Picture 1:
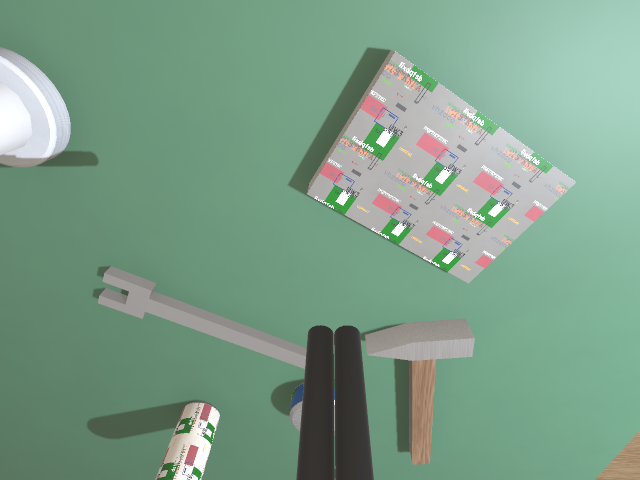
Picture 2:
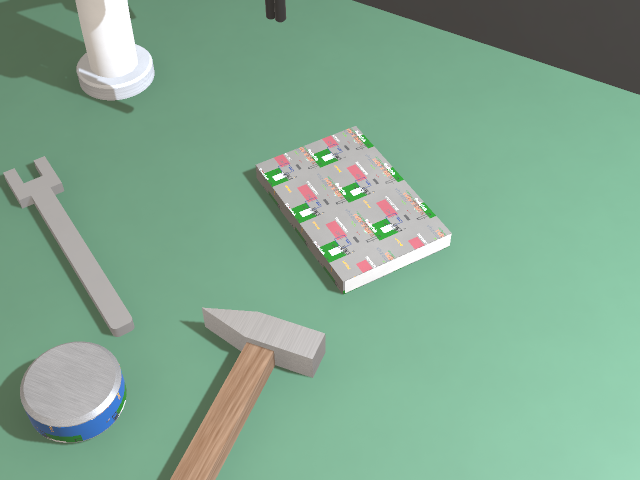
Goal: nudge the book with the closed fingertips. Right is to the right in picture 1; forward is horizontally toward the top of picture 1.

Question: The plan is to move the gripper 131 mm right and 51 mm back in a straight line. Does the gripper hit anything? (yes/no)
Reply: no
